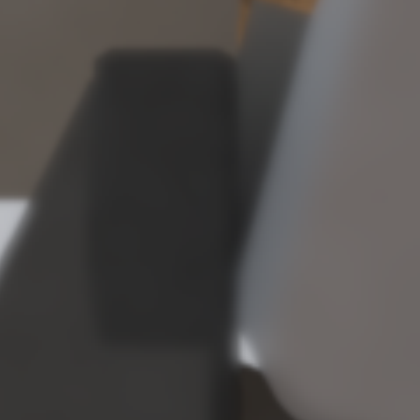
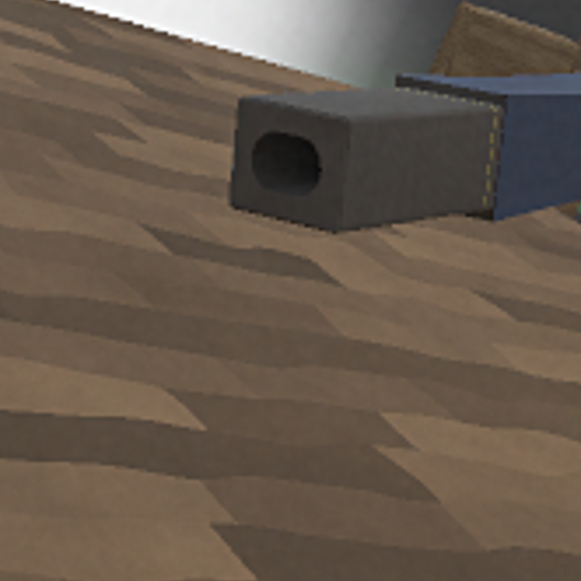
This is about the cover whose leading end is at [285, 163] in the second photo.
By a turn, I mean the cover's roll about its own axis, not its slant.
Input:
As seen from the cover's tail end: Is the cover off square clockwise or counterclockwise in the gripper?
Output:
clockwise
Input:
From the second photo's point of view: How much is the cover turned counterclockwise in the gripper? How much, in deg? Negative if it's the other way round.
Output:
15.8
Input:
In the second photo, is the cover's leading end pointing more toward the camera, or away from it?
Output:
toward
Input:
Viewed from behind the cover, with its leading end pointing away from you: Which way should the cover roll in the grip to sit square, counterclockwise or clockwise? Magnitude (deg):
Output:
counterclockwise, 15.8°
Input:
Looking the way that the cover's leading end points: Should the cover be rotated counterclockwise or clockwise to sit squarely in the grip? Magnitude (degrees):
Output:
counterclockwise, 15.8°
